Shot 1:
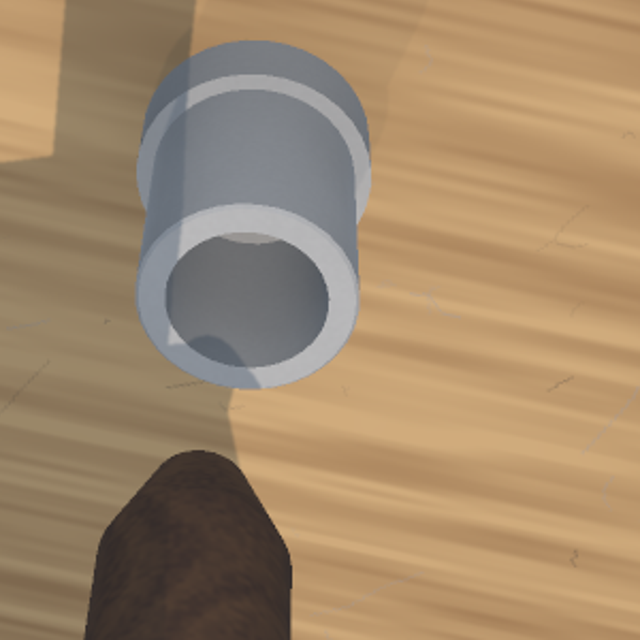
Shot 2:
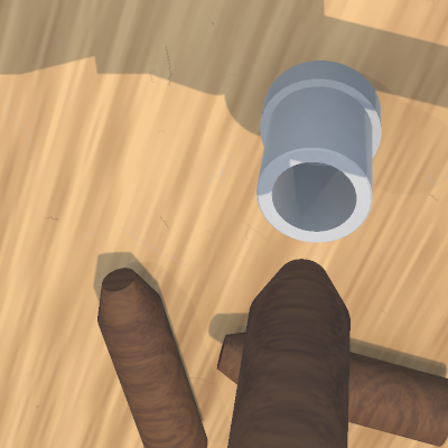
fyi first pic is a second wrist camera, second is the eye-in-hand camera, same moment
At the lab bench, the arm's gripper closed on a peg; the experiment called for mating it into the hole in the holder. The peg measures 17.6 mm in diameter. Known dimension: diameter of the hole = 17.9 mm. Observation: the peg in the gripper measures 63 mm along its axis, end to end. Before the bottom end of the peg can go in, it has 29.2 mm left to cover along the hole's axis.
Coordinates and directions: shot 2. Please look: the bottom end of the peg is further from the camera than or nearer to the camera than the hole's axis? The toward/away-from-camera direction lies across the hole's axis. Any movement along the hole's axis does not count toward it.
nearer
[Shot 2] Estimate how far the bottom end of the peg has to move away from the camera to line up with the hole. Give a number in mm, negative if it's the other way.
3
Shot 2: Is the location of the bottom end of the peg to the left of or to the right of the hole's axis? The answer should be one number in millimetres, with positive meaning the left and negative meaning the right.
1
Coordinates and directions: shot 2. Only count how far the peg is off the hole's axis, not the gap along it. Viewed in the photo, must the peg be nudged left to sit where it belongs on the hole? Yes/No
No
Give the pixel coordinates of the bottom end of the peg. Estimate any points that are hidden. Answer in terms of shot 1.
x=200, y=488
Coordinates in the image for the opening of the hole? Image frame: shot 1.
x=246, y=301
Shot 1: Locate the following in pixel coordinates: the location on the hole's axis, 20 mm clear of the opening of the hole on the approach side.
x=240, y=420
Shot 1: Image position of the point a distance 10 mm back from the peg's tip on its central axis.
x=194, y=563
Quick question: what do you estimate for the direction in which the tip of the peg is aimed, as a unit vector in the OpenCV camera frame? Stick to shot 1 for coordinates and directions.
[0.08, -0.44, 0.90]
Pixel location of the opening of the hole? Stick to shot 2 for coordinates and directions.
x=314, y=197
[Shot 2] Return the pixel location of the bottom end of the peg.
x=302, y=278
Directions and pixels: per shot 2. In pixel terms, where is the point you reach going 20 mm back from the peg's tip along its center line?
x=295, y=362
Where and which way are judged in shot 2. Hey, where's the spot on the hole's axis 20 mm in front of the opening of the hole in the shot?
x=308, y=260
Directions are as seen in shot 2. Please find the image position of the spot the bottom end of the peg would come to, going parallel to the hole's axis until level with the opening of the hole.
x=312, y=183
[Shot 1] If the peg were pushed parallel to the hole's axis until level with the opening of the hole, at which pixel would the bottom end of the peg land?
x=214, y=306
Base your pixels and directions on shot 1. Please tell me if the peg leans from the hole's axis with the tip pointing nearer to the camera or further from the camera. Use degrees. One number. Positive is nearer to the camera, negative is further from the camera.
0
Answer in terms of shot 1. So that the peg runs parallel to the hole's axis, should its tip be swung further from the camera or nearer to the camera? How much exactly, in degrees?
0°
